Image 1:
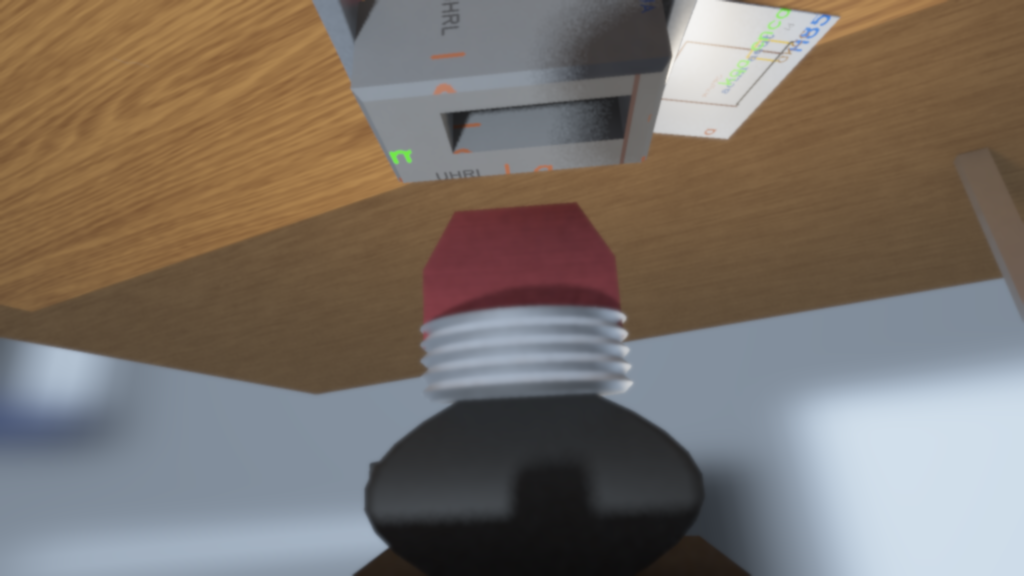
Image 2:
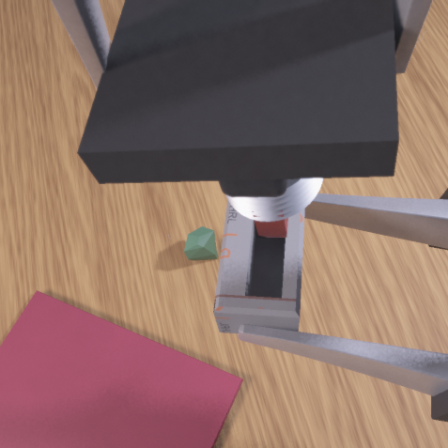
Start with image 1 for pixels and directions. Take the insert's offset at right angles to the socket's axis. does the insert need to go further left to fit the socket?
no
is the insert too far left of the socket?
yes
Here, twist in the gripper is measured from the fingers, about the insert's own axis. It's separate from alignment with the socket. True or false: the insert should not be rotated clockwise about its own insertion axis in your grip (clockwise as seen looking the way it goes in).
True
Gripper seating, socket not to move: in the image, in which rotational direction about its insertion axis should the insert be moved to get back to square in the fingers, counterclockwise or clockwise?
Counterclockwise
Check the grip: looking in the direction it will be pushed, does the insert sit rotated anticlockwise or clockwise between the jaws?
It sits rotated clockwise between the jaws.
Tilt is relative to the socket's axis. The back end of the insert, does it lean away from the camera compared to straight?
Yes
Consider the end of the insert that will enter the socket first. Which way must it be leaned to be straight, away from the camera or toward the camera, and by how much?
Away from the camera, 6.7°
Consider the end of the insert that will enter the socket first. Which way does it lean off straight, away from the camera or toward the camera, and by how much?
Toward the camera, 6.7°
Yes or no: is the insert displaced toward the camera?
Yes
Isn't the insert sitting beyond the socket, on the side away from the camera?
No
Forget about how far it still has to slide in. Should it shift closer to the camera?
No
